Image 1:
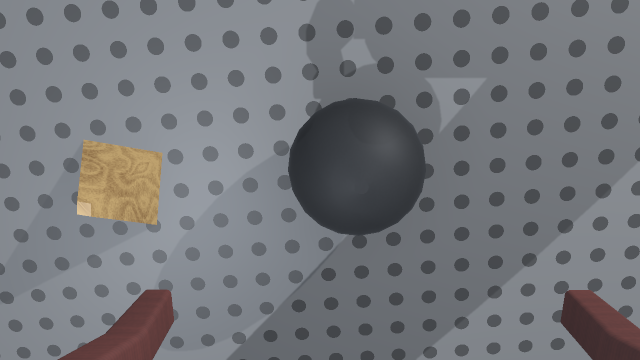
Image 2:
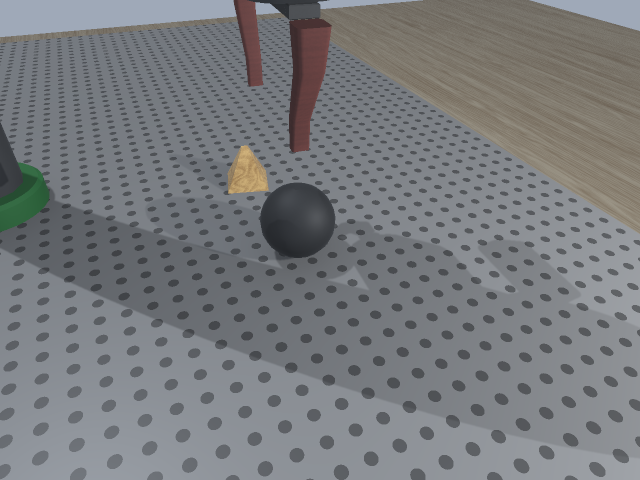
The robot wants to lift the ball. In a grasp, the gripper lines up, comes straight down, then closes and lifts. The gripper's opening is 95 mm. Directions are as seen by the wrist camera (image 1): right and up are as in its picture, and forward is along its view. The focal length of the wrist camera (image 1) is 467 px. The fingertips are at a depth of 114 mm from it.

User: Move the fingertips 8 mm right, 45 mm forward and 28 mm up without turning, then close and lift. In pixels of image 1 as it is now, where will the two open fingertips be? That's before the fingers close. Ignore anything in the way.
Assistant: (236, 189) and (516, 188)

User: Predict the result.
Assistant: The fingers miss it, and close on air.
